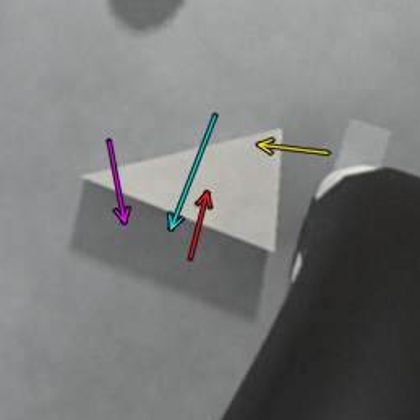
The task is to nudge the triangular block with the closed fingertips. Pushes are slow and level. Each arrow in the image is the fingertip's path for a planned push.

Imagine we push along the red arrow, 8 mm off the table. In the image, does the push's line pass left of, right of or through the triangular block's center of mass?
Through it

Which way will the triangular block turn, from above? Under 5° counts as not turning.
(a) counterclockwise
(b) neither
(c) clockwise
b
